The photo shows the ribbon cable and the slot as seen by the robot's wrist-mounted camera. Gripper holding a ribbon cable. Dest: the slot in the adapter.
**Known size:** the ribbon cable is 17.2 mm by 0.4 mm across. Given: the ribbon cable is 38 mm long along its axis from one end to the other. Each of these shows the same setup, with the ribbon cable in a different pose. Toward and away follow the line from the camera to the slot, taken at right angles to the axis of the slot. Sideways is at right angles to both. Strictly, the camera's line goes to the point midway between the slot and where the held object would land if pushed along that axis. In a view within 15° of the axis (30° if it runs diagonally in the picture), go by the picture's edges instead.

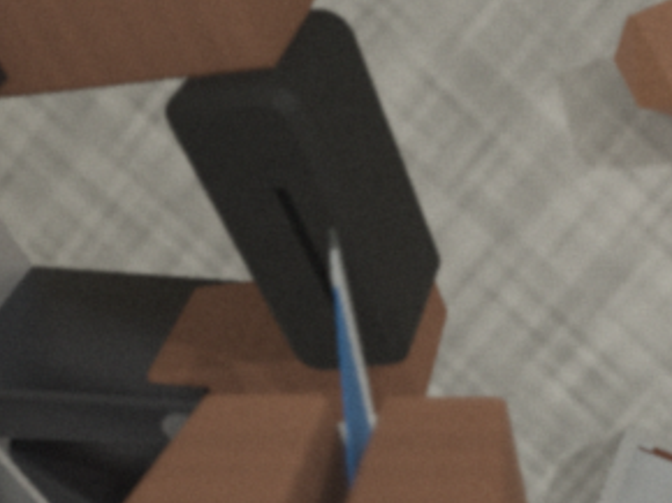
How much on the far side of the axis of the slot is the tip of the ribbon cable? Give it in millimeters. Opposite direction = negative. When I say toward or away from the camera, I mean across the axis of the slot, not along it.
-3.2
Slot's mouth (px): (318, 272)
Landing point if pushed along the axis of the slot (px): (370, 268)

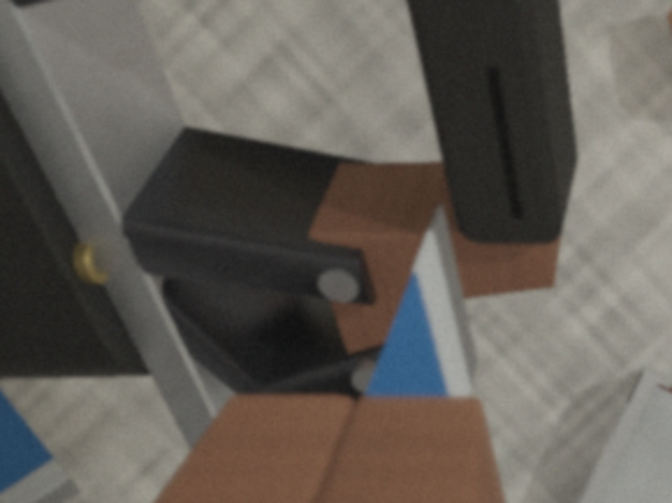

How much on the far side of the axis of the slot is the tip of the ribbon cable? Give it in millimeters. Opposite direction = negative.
0.0
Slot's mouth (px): (504, 149)
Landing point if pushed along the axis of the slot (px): (504, 149)

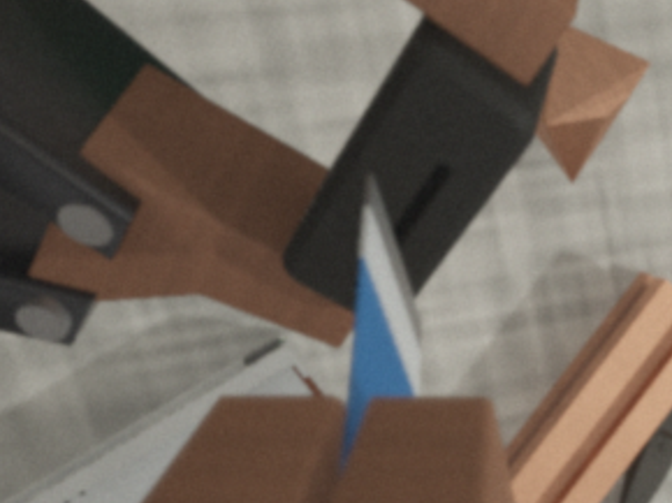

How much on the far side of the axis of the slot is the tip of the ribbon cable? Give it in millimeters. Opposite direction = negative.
-3.3
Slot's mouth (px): (399, 232)
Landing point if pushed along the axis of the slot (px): (415, 209)

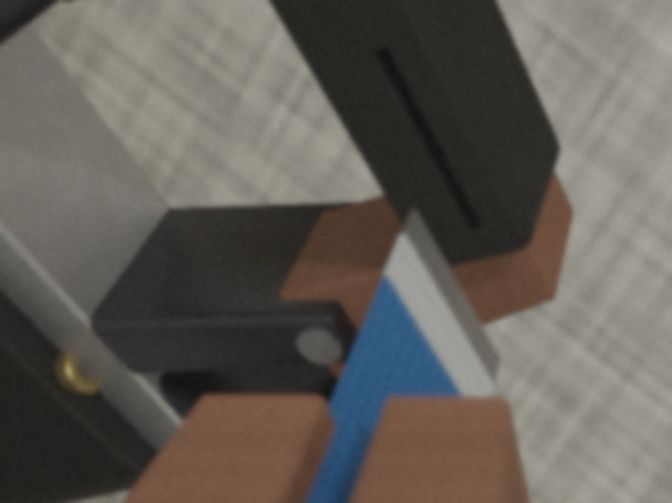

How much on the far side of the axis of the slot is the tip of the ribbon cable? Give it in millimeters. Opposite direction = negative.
6.9
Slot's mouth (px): (431, 147)
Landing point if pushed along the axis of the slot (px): (478, 238)

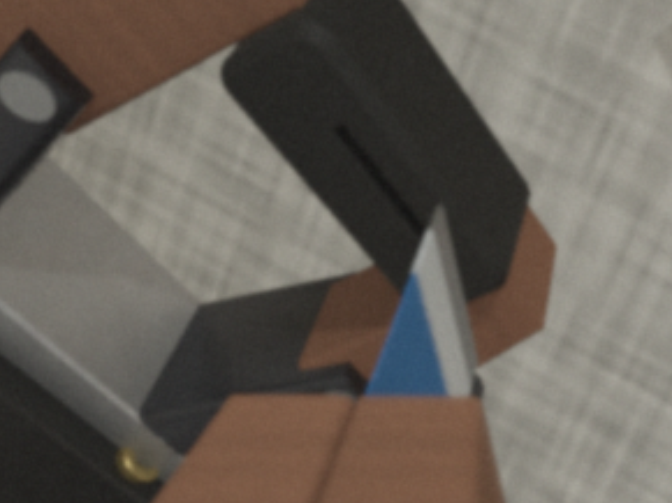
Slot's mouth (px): (400, 207)
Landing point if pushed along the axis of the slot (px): (481, 220)

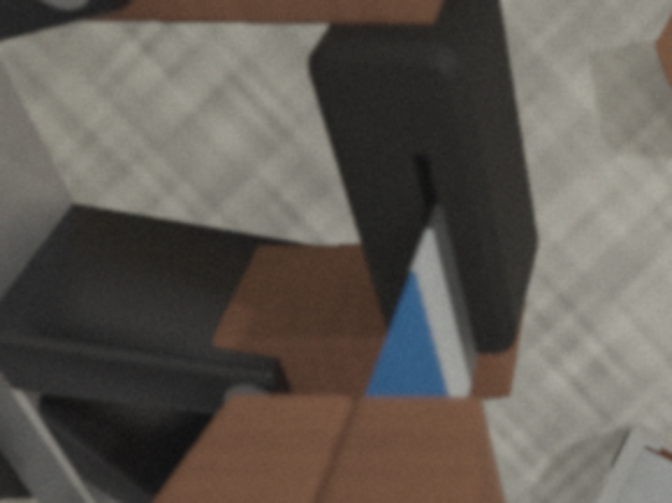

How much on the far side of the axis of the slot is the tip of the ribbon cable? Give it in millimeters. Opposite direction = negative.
3.0
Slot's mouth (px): (440, 250)
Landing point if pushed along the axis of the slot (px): (458, 285)

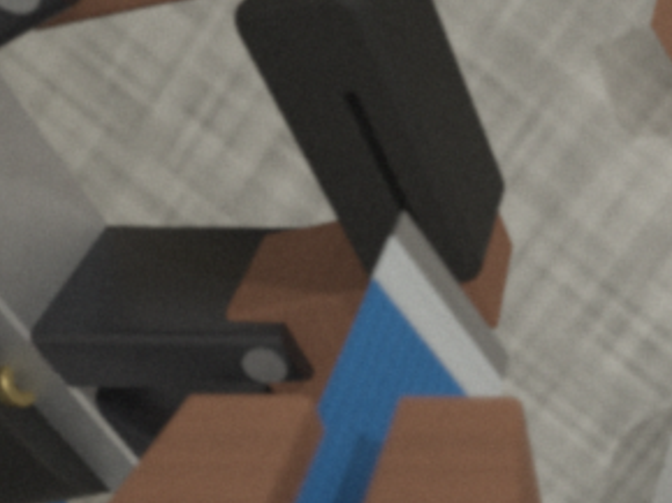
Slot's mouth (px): (390, 183)
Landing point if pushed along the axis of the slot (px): (479, 222)

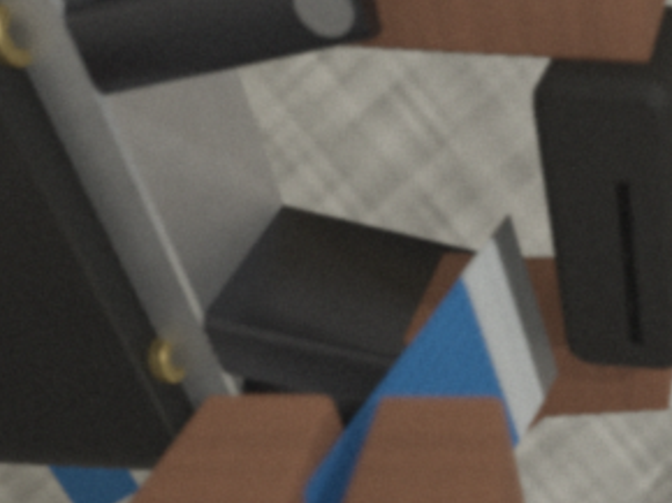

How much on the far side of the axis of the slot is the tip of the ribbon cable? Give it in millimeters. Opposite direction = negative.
3.4
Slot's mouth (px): (628, 270)
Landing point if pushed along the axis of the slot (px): (546, 268)
